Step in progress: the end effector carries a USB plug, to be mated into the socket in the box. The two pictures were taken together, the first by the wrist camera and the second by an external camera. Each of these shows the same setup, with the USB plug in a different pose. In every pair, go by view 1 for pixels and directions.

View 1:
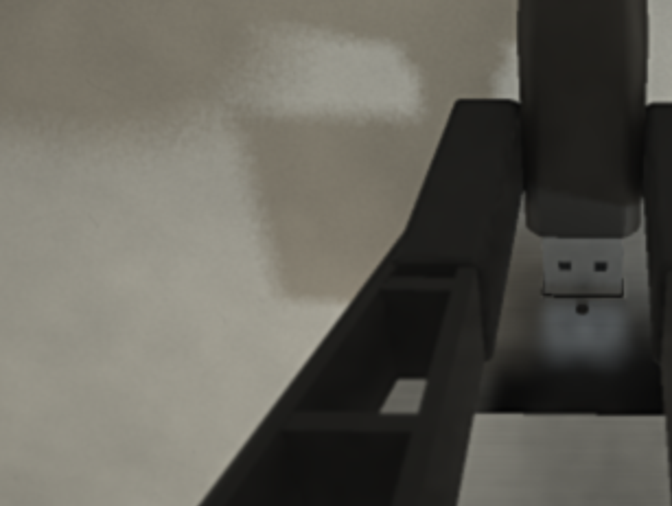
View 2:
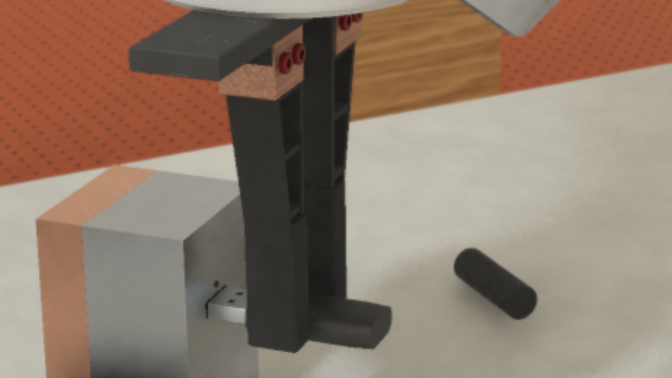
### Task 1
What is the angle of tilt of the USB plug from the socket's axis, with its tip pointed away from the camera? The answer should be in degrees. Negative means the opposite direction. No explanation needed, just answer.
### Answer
0
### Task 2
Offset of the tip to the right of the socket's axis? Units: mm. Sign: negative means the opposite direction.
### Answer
0
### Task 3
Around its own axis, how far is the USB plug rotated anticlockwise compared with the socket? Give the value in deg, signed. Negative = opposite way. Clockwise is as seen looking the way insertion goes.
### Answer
0
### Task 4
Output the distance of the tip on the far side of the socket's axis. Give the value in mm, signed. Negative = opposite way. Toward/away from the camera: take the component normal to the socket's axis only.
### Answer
0
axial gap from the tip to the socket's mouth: 0 mm

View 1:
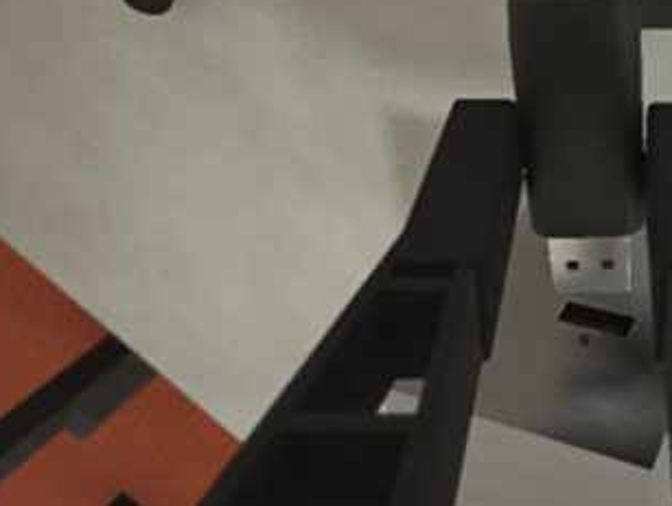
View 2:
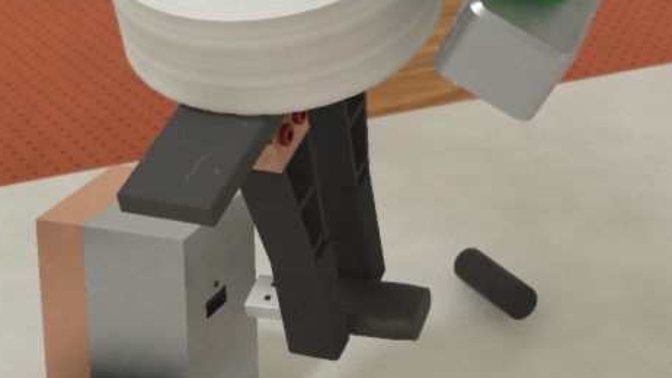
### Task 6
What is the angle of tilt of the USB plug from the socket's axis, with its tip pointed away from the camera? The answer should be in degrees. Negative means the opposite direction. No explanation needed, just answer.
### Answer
1
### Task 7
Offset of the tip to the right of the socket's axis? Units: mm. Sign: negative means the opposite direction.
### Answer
0
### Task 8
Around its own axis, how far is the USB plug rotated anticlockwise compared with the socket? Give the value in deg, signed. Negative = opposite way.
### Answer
20
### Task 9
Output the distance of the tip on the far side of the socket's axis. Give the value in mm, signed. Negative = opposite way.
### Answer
-5
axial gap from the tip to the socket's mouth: 12 mm
